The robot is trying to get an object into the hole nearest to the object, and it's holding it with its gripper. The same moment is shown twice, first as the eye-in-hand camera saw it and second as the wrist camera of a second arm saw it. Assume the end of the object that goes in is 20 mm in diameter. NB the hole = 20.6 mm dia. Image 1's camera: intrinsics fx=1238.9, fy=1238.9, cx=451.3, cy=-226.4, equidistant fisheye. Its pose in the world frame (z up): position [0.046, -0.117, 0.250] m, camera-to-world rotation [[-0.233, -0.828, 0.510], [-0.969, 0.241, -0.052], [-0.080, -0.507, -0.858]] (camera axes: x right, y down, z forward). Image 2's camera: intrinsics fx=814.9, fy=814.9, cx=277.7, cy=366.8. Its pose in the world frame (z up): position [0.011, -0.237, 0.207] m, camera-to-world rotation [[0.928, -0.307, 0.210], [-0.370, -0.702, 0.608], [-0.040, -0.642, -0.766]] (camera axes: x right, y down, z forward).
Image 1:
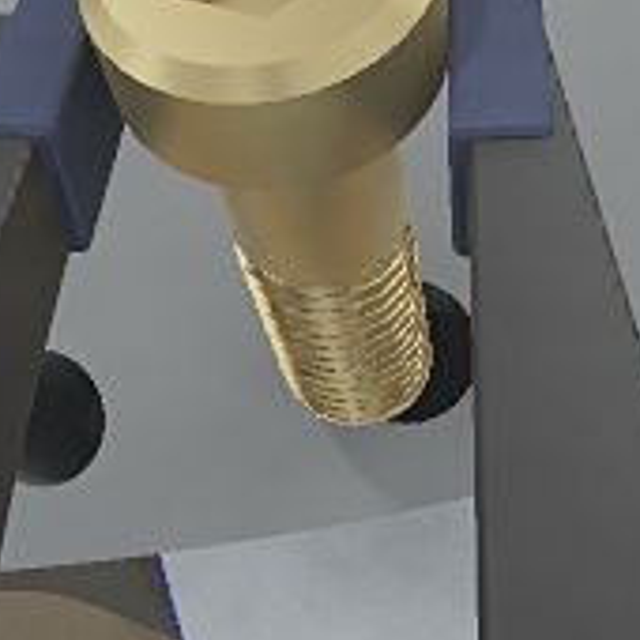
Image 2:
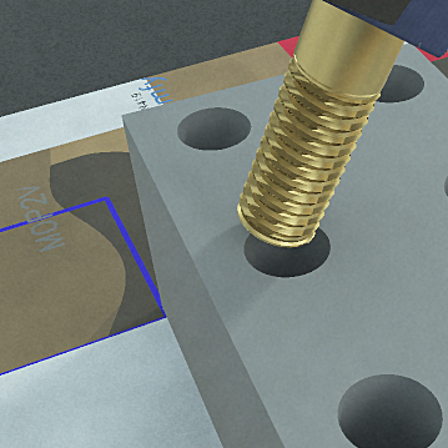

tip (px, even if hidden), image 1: (359, 362)
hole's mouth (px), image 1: (403, 351)
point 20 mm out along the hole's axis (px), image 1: (384, 340)
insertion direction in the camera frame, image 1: [0.08, 0.51, 0.86]
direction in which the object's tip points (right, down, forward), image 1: [0.05, 0.78, 0.62]
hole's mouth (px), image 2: (287, 247)
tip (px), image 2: (275, 221)
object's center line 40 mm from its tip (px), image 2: (337, 71)
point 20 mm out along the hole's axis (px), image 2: (284, 178)
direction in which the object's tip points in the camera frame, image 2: [-0.32, 0.63, 0.71]
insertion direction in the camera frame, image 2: [0.04, 0.64, 0.77]
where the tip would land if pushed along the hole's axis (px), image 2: (275, 233)
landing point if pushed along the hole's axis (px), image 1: (363, 364)
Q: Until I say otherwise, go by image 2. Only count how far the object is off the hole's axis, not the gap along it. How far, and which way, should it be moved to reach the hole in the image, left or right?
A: 2.5 mm right
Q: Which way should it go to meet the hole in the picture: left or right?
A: Right
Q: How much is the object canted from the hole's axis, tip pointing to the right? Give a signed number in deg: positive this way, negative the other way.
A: -21
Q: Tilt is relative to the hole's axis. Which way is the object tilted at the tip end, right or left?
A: Left
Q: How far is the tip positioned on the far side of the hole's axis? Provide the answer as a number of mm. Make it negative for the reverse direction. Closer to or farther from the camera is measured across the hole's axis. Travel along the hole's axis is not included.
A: 5.3
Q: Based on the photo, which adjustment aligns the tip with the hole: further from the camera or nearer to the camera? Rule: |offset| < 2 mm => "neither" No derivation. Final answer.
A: nearer
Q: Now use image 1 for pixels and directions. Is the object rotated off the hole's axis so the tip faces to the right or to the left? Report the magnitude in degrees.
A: left, 2°
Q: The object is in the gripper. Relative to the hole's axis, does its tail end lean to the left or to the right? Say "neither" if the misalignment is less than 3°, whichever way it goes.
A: neither
